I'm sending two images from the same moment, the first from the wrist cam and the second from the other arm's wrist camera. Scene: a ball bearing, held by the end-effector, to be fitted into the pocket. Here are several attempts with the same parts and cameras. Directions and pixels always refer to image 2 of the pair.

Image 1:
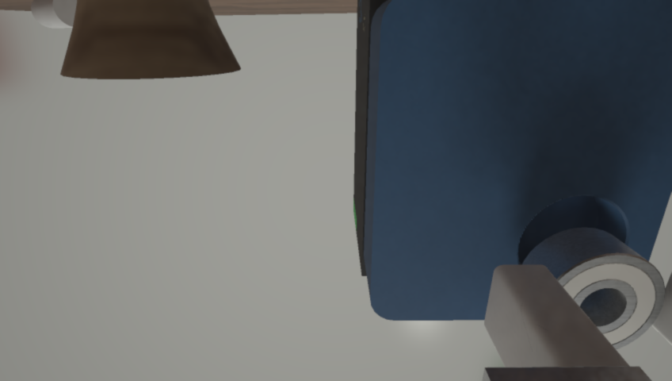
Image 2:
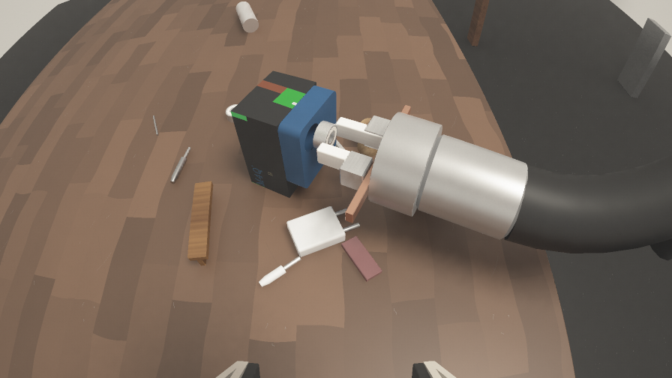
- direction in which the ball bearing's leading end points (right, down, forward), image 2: [-0.90, -0.35, 0.27]

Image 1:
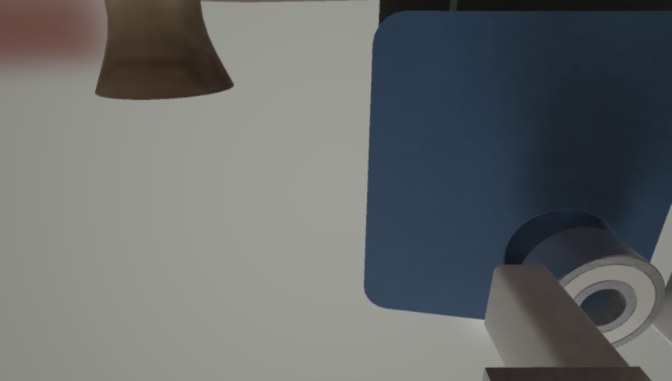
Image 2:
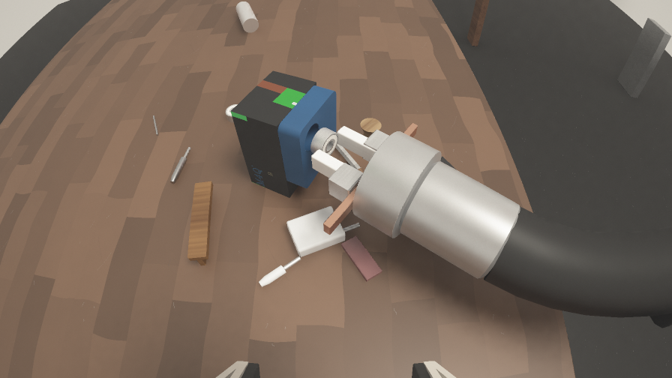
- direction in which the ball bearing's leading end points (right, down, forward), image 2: [-0.80, -0.48, 0.36]

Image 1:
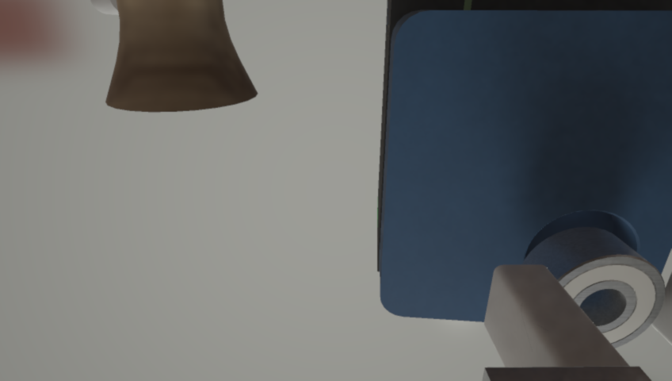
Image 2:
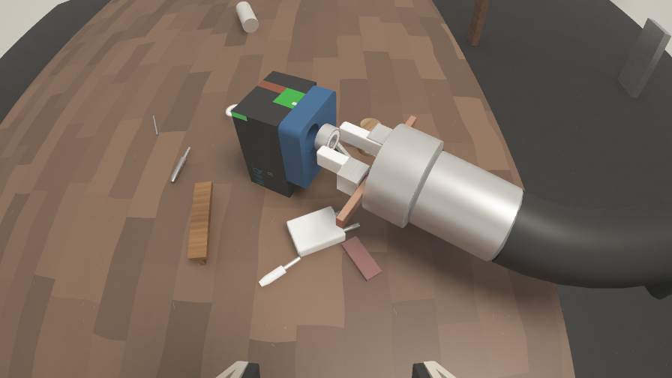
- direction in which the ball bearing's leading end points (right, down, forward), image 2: [-0.85, -0.43, 0.32]

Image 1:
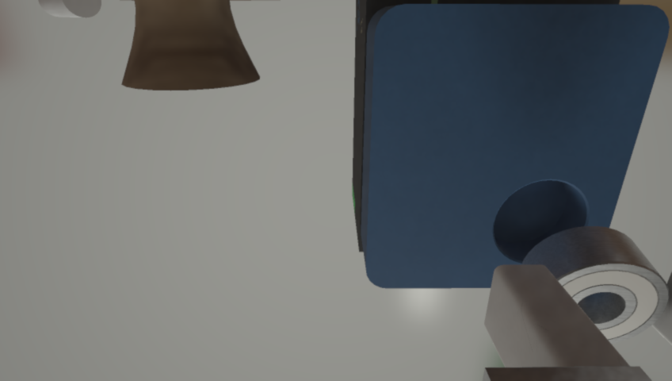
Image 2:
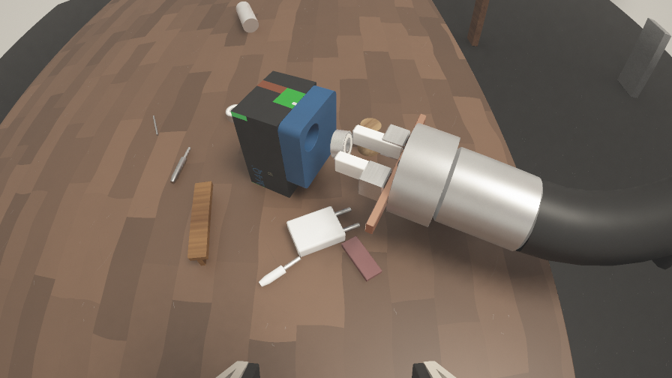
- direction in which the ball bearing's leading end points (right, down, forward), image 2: [-0.93, -0.17, 0.33]

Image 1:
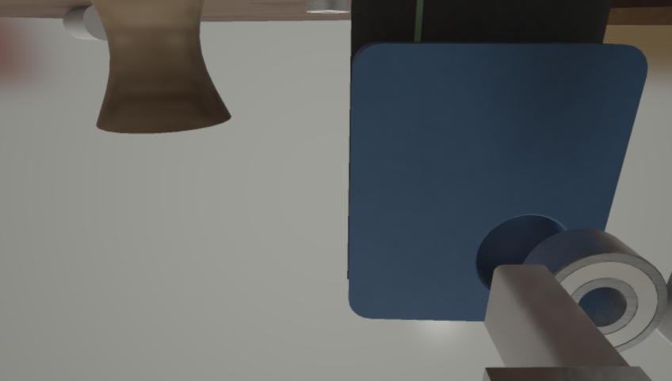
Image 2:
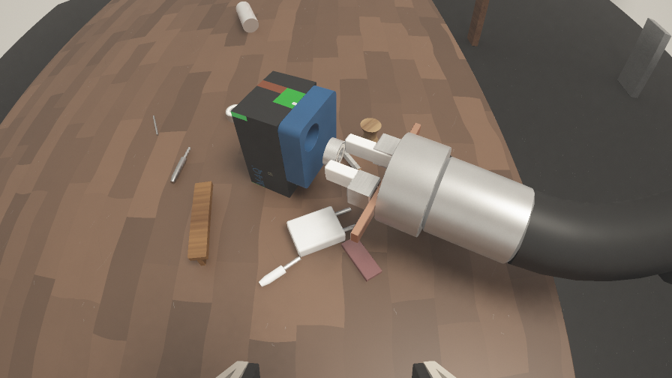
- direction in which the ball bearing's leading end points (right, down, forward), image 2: [-0.92, -0.34, 0.20]

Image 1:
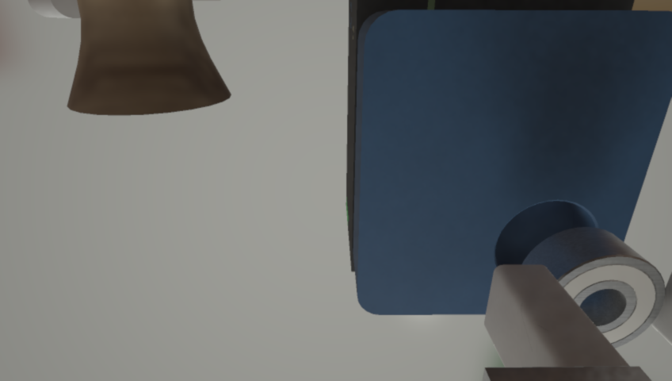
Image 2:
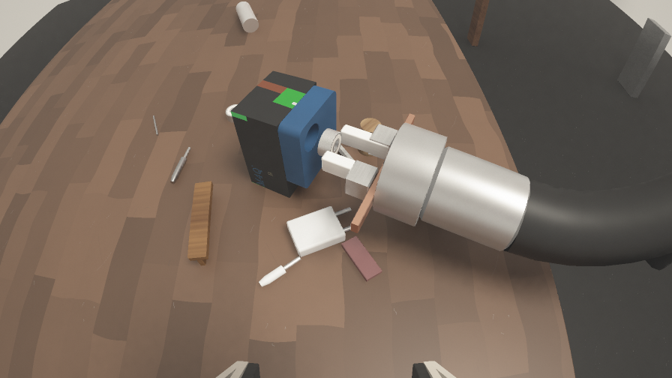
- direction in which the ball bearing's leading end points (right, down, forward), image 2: [-0.90, -0.35, 0.27]
